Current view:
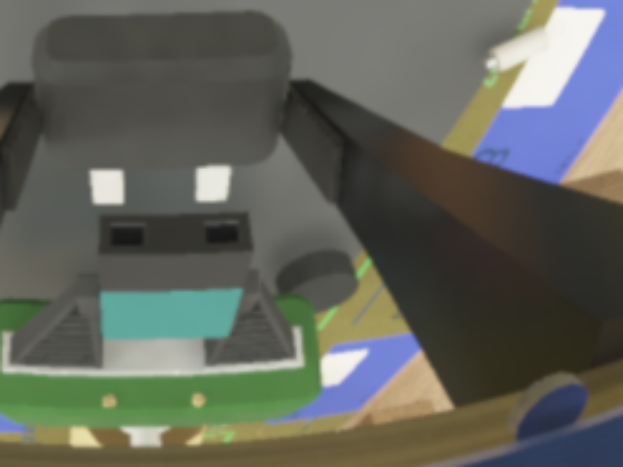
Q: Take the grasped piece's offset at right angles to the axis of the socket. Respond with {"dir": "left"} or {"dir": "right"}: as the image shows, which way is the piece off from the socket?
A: {"dir": "left"}
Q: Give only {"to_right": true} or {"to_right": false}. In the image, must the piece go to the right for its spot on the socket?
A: {"to_right": true}
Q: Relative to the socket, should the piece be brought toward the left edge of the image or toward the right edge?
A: It should be brought toward the right edge.
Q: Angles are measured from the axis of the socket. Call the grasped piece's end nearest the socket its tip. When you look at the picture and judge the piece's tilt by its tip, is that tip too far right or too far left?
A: The tip is too far right.
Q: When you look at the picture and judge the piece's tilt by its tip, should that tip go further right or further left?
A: The tip should go further left.
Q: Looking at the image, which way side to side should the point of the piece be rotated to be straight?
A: Left
